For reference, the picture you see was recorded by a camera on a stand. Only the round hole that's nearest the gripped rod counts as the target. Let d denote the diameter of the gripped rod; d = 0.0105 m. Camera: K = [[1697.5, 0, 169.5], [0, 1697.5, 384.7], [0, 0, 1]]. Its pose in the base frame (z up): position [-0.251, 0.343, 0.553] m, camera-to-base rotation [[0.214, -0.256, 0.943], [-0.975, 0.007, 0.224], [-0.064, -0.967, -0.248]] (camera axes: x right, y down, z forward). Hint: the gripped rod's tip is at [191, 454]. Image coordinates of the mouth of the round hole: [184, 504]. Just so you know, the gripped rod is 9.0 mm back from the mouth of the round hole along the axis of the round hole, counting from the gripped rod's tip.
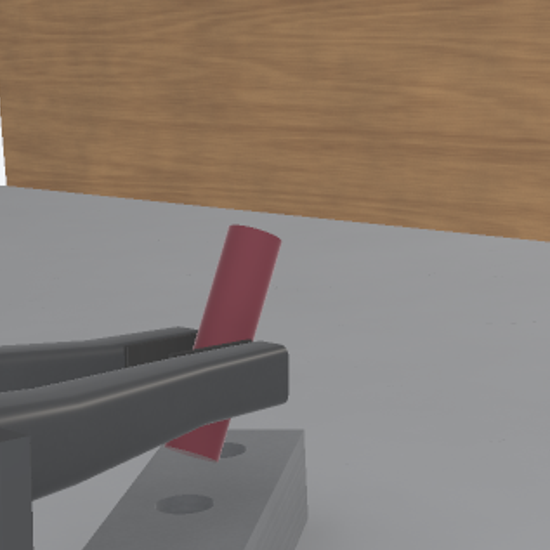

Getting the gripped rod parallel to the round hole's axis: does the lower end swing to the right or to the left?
Right

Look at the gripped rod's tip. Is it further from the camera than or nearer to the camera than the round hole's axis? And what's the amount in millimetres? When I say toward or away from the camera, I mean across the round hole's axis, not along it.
Further, 1.9 mm

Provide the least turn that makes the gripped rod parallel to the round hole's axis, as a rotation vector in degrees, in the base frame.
[-15, -24, 0]

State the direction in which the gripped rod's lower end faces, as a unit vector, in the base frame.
[-0.41, 0.26, -0.88]

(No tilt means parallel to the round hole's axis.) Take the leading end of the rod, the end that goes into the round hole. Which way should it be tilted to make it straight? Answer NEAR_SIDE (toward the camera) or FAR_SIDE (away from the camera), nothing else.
FAR_SIDE

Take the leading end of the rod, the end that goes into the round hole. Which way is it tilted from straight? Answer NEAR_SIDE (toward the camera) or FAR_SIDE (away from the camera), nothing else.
NEAR_SIDE

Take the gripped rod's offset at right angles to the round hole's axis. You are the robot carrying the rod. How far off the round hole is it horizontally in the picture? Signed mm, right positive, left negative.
+1.8 mm

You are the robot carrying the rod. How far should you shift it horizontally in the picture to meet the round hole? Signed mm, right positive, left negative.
-1.8 mm

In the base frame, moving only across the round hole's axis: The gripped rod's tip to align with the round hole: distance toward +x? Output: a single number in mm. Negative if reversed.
-2.3

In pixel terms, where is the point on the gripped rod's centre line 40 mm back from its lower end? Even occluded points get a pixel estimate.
[250, 251]

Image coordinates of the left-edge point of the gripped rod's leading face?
[164, 446]

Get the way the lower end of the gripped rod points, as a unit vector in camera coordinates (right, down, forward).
[-0.28, 0.95, -0.11]

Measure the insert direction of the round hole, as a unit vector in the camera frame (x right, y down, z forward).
[0.06, 0.97, 0.25]

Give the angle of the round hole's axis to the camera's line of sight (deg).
72°

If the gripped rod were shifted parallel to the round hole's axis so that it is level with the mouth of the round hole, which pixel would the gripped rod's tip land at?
[194, 500]
